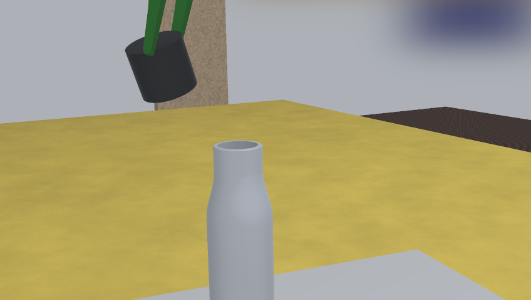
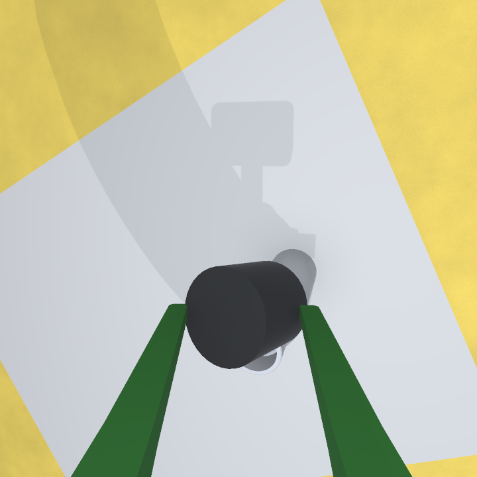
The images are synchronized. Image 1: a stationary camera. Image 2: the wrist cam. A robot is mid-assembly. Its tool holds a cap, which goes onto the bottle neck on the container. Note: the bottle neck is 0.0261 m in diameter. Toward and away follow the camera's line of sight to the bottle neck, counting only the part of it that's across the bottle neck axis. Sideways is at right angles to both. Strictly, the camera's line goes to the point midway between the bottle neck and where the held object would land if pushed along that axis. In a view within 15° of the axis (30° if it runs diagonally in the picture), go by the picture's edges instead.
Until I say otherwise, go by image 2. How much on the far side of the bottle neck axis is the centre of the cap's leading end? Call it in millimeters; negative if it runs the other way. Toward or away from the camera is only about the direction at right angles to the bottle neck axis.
-39.8
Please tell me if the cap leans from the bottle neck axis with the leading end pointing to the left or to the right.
Right
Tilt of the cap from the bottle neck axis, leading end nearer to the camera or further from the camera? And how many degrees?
Further, 3°
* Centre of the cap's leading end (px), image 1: (170, 89)
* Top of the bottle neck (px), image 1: (237, 144)
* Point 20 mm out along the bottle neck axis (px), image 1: (236, 107)
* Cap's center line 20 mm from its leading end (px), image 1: (158, 56)
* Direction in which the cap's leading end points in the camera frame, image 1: [0.23, 0.85, 0.48]
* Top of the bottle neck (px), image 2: (254, 350)
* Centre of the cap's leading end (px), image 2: (268, 302)
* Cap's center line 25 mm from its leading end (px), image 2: (228, 315)
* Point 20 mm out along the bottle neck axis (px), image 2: (242, 375)
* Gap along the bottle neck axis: 28.1 mm
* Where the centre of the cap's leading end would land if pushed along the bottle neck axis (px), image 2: (282, 277)
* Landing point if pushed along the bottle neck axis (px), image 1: (172, 140)
